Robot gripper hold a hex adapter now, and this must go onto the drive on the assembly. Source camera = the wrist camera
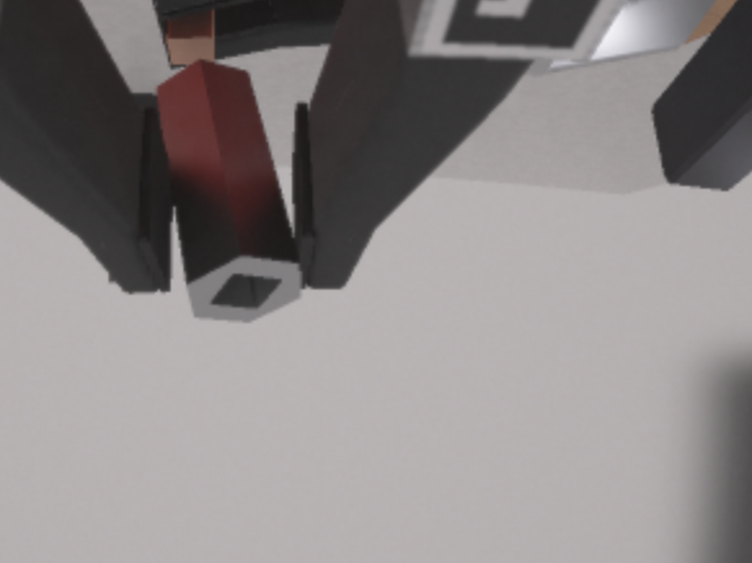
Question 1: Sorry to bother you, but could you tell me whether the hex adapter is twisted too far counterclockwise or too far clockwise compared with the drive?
Clockwise
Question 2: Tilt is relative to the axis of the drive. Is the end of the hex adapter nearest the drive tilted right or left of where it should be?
left
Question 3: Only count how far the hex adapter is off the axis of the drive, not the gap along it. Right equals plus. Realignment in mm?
-3.2 mm
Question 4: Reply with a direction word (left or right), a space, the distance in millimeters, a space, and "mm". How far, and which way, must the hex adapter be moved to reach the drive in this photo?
left 3.2 mm
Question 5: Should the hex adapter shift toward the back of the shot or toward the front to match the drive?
Toward the front
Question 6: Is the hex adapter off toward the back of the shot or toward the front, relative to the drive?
Toward the back
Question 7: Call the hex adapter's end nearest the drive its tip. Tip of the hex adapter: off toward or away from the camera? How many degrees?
Away, 14°
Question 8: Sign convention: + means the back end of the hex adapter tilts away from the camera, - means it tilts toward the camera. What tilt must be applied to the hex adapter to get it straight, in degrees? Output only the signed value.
+14
